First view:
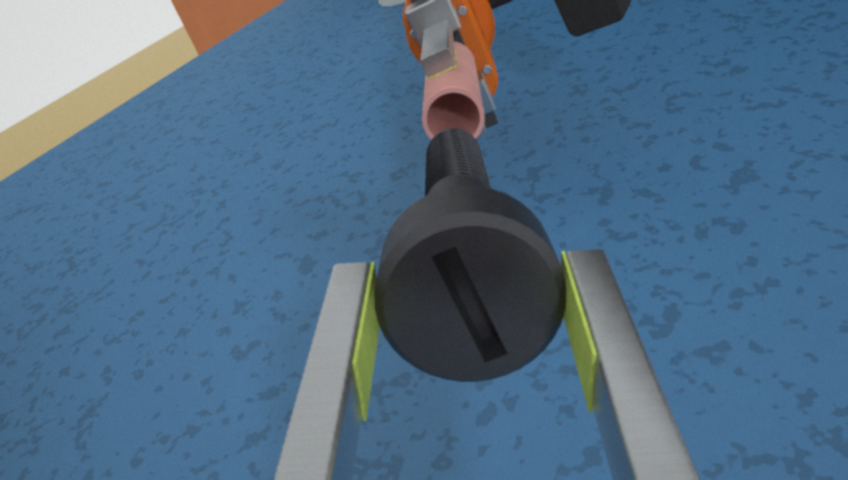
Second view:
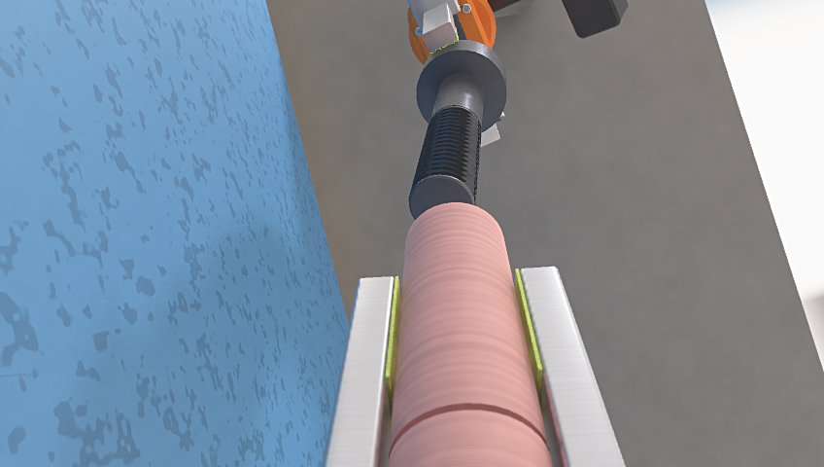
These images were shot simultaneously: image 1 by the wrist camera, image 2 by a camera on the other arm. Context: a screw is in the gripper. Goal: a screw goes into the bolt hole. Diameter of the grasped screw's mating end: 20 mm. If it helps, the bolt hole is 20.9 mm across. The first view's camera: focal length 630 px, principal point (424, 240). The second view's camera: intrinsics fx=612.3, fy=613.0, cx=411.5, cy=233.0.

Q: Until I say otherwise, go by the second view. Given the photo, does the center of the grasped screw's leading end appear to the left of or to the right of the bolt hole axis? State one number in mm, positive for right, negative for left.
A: -3.0
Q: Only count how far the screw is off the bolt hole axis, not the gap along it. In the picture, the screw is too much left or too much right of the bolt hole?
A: Too much left
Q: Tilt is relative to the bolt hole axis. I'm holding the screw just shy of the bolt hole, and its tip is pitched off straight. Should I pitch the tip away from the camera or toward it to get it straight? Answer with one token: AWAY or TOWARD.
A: TOWARD
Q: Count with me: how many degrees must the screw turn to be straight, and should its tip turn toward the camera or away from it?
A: 4 degrees, toward the camera.
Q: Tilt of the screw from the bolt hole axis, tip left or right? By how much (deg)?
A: left, 6°
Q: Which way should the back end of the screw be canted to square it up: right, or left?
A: It should be canted left.
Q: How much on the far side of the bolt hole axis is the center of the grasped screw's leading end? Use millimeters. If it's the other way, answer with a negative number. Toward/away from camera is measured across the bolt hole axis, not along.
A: +1.9
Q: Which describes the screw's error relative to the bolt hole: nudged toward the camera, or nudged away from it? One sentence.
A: It's nudged away from the camera.
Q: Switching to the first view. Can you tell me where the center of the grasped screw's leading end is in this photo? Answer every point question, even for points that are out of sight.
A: (453, 154)
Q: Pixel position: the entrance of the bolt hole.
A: (453, 118)
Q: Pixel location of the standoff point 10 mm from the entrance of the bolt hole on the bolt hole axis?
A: (453, 127)
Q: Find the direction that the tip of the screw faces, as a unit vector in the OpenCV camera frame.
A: [0.01, -0.39, 0.92]
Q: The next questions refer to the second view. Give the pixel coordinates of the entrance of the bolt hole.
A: (454, 247)
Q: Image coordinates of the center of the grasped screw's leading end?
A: (441, 206)
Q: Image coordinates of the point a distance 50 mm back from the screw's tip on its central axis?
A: (453, 137)
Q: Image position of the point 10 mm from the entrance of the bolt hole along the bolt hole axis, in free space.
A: (453, 228)
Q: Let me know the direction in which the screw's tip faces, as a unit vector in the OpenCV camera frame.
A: [-0.13, 0.53, -0.84]
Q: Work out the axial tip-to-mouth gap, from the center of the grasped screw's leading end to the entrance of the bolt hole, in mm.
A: 27.7 mm
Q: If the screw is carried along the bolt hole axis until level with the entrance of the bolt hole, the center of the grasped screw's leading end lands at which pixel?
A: (442, 254)
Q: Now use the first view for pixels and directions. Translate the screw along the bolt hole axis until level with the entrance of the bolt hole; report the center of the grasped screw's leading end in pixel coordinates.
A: (452, 127)
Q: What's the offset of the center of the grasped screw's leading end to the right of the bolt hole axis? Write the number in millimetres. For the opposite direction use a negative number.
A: -0.6
